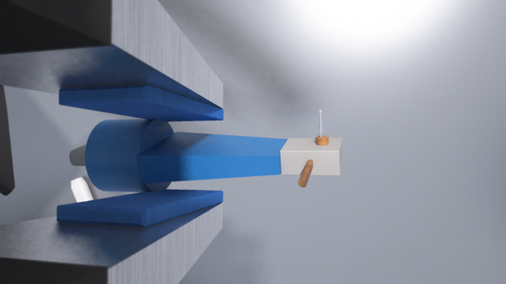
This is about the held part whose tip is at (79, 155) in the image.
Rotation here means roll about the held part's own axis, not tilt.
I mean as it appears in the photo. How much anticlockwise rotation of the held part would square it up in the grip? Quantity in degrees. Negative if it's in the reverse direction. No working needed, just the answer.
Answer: -18
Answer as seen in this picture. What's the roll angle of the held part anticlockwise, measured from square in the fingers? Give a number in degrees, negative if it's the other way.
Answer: 18
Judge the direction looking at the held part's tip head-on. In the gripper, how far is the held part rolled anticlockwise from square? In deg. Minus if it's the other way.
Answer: -18
